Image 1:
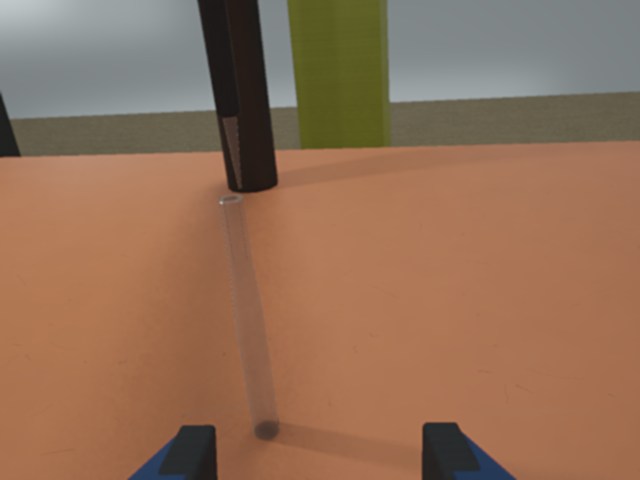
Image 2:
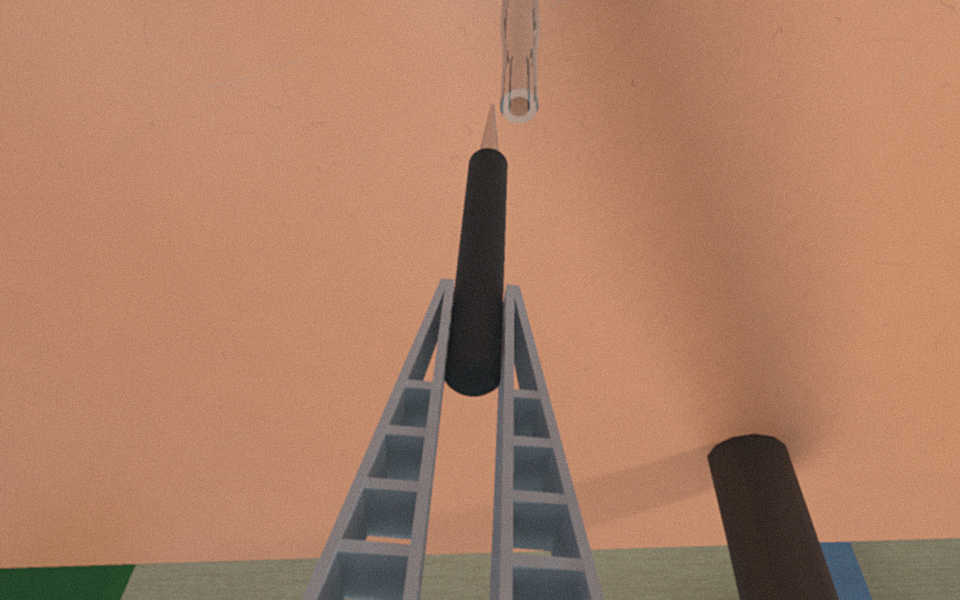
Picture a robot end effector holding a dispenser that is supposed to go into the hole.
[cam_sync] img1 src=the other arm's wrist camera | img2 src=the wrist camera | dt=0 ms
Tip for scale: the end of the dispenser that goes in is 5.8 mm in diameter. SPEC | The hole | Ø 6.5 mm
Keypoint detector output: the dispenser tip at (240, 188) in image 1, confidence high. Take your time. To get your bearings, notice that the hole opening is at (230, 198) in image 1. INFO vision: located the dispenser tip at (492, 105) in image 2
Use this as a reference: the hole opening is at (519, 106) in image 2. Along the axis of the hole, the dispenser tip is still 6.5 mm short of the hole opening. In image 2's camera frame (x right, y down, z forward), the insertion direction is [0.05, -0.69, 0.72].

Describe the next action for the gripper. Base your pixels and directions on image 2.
Shift the dispenser 7.9 mm right and 3.4 mm away from the camera. Then guide it straight in.
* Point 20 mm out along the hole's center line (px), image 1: (223, 155)
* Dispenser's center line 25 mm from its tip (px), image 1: (231, 131)
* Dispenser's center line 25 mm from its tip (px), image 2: (489, 150)
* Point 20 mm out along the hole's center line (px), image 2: (518, 140)
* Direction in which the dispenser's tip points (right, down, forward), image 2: [0.05, -0.69, 0.72]
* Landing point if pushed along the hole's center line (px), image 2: (493, 95)
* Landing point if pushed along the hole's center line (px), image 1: (242, 202)
